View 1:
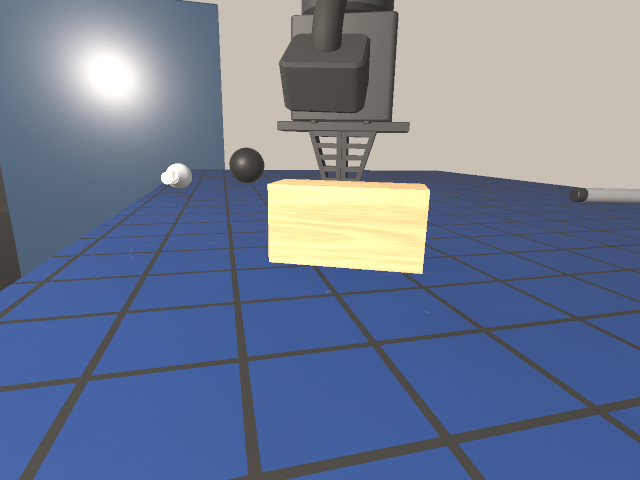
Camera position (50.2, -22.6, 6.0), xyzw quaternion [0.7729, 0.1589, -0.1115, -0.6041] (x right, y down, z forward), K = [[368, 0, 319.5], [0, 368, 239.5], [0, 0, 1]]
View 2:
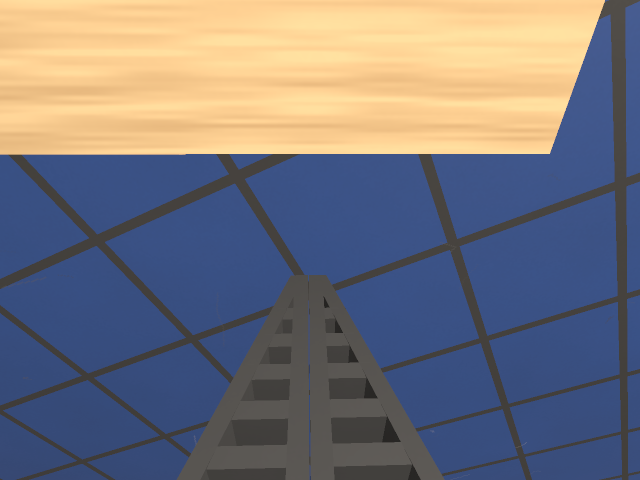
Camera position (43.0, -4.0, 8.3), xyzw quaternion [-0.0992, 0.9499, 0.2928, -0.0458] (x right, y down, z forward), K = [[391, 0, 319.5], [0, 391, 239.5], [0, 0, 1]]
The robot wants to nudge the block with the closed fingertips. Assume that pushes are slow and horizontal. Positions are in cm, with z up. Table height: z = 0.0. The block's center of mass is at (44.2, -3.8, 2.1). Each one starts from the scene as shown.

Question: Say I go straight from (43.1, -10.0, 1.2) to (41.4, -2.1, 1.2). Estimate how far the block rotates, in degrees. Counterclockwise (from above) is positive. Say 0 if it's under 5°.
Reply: -48

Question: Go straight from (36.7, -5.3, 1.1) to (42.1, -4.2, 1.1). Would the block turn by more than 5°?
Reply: No.
